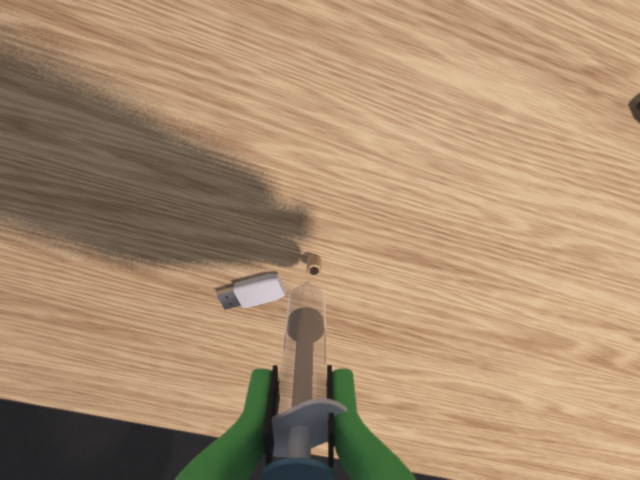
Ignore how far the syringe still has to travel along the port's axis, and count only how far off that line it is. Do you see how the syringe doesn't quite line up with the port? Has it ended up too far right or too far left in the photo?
It's ended up too far left.
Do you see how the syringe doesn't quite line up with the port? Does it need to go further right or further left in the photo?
It needs to go further right.
